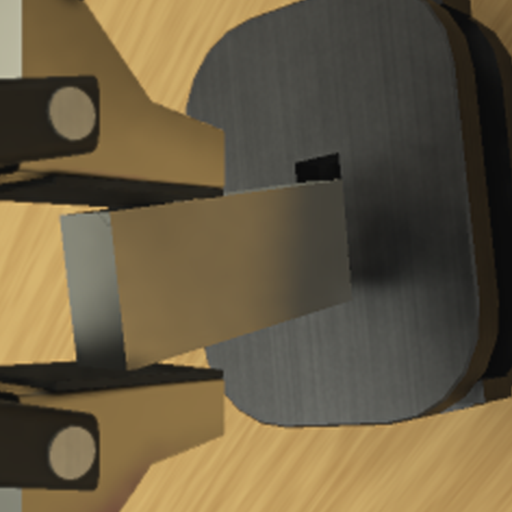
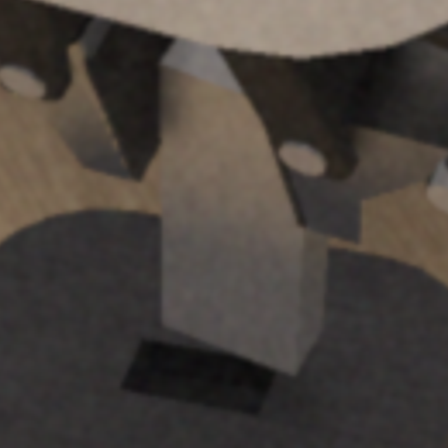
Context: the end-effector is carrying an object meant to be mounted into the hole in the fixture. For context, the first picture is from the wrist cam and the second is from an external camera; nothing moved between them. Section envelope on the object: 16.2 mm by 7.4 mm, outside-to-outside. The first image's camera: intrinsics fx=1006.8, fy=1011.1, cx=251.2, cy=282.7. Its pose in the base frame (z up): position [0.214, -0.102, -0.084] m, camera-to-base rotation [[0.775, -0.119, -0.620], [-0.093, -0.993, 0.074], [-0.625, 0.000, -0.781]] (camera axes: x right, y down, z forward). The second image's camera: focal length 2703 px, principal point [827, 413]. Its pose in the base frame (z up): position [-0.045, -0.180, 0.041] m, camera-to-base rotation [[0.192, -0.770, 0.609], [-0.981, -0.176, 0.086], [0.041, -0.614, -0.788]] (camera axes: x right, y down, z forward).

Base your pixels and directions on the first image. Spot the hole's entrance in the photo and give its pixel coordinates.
[321, 214]
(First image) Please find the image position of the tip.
[324, 241]
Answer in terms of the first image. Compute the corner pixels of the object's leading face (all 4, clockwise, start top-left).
[296, 183], [342, 179], [352, 300], [306, 299]
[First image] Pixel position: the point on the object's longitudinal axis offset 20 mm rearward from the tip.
[233, 261]
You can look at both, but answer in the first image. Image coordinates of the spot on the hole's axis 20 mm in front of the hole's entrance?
[232, 206]
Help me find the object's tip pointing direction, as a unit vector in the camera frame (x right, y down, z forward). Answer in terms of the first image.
[0.60, -0.15, 0.78]
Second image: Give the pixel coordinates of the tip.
[242, 326]
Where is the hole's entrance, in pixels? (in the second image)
[199, 376]
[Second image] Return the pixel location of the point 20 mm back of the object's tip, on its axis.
[246, 214]
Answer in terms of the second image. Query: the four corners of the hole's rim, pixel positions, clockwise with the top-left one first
[142, 338], [280, 363], [258, 416], [118, 389]
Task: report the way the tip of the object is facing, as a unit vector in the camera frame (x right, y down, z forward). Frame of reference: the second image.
[-0.19, 0.58, 0.79]
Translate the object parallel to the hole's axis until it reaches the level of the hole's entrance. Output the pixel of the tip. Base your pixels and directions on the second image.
[248, 358]
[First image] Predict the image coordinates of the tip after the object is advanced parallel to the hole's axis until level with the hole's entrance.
[347, 242]
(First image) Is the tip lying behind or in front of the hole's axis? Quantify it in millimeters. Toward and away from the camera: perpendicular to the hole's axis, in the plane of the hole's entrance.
4.7 mm in front
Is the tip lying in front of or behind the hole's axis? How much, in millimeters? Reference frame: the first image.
4.7 mm in front
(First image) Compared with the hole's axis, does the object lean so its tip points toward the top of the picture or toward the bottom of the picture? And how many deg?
9° up
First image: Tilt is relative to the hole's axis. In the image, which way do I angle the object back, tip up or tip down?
Tip down
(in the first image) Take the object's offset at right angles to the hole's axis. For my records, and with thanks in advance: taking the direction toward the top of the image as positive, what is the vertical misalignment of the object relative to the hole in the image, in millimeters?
-3.6 mm
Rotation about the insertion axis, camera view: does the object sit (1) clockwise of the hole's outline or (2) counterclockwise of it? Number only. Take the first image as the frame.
1
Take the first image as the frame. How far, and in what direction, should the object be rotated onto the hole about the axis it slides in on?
7 degrees counterclockwise
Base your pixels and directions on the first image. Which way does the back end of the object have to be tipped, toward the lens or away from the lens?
Away from the lens
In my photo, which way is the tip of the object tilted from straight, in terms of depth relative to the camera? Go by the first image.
Away from the camera
